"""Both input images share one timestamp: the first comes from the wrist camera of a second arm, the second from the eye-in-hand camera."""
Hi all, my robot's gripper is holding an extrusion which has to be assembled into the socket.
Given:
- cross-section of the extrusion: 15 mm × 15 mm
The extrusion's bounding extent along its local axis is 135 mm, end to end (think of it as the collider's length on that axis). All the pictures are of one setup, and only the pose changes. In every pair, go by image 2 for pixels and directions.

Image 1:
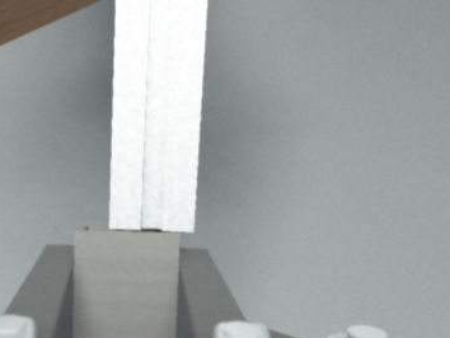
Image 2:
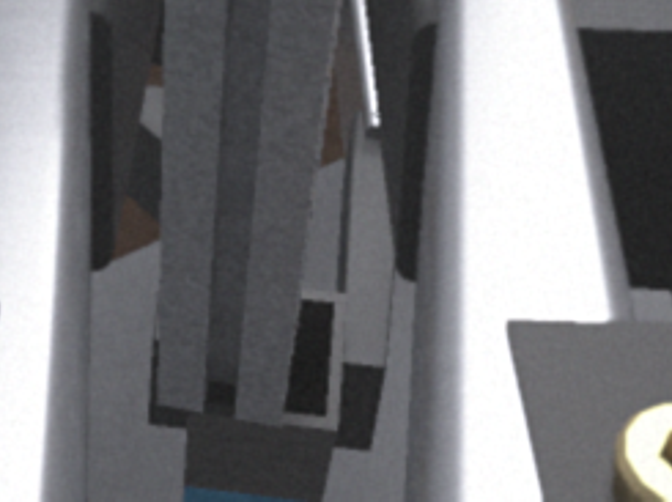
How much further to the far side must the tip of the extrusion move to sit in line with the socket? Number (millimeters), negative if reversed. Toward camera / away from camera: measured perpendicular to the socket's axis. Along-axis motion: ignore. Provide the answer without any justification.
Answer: +1.9

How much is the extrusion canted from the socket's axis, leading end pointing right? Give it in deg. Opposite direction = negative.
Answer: 0

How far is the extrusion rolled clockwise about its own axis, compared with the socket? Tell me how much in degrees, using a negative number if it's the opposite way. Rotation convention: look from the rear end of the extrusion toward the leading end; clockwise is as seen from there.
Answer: +4

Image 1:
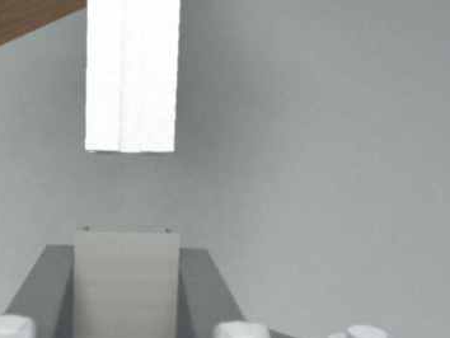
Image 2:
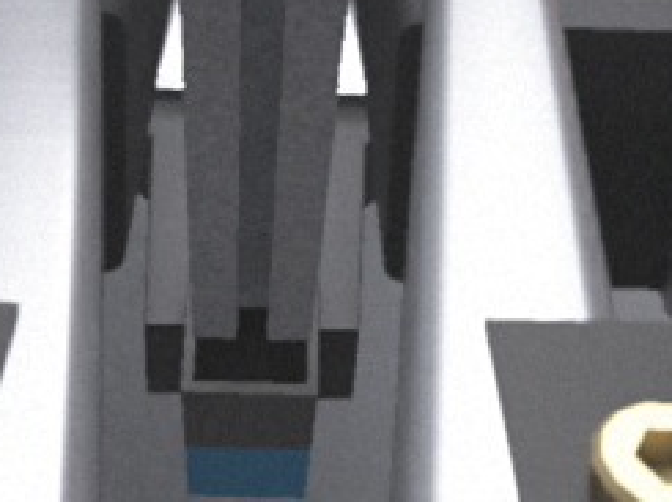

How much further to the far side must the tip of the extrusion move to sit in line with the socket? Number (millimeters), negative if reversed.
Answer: 0.0

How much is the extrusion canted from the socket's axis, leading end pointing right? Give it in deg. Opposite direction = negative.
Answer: 0

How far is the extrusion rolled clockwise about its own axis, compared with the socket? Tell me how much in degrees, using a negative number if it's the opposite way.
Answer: 0

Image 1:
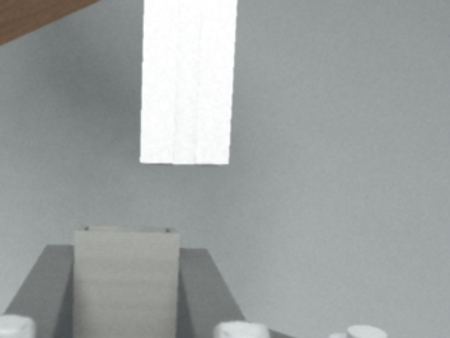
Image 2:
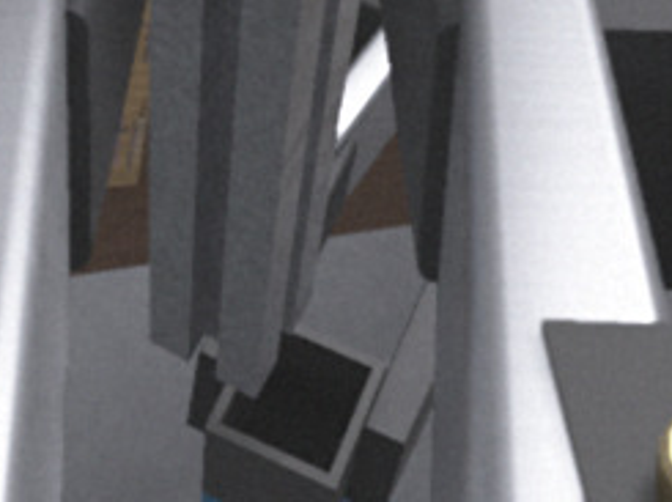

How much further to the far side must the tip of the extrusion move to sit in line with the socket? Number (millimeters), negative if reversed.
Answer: -3.2

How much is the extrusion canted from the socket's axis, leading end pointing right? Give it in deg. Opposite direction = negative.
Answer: 0

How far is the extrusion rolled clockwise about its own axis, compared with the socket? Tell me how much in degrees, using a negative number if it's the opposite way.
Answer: +4

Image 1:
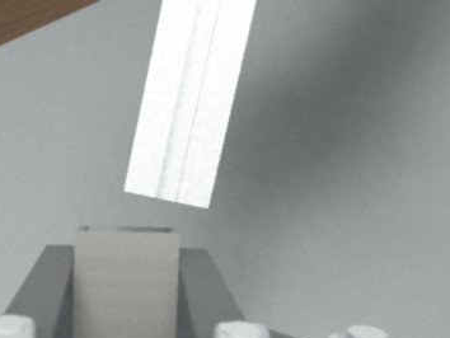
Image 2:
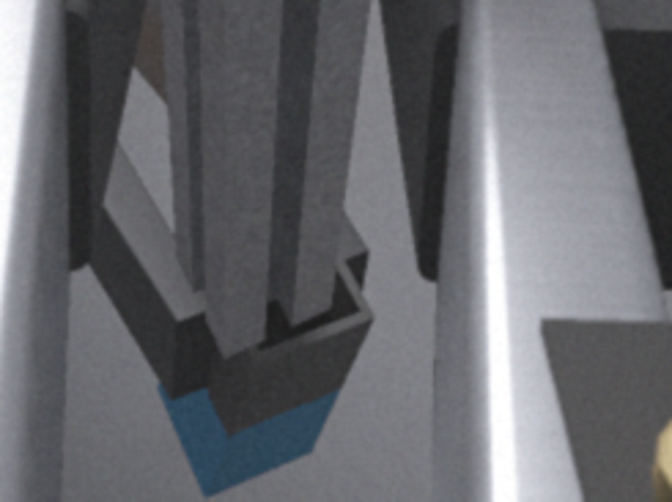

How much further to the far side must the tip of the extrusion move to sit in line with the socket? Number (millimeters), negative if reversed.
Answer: +5.3

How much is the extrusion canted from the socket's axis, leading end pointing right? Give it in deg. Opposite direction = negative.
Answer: +7

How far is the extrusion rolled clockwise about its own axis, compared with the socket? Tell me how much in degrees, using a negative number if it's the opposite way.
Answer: 0

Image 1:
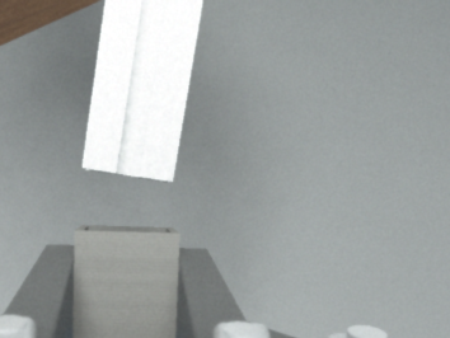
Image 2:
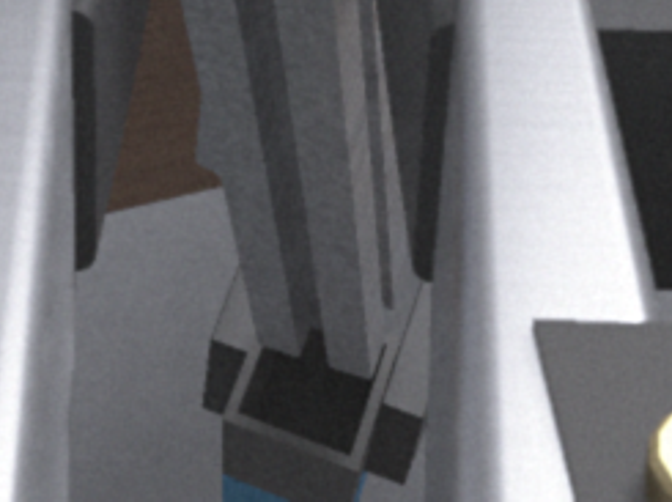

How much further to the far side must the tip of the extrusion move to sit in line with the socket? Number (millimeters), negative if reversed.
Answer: -5.6

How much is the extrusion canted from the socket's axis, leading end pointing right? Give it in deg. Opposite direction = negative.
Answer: +7

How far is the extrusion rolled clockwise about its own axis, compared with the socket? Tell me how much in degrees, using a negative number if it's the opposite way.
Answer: 0
